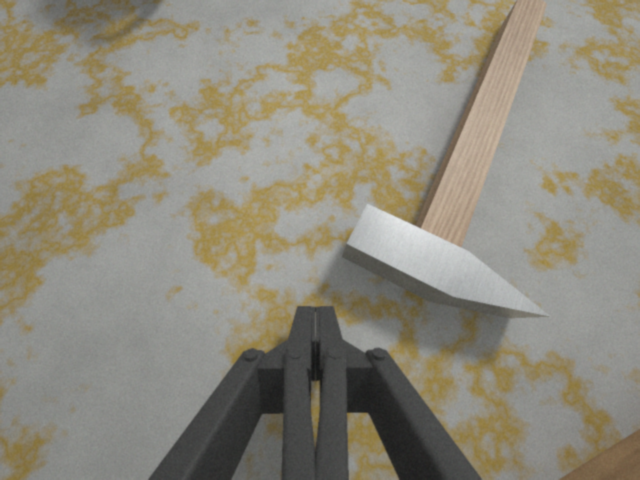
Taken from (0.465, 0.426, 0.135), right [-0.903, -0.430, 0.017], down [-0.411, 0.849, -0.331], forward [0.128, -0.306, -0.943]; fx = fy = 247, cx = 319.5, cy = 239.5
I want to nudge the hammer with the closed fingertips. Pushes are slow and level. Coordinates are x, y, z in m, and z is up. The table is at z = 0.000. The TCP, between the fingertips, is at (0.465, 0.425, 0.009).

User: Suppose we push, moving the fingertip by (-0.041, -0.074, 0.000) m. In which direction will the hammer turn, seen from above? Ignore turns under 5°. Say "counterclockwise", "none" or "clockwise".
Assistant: none
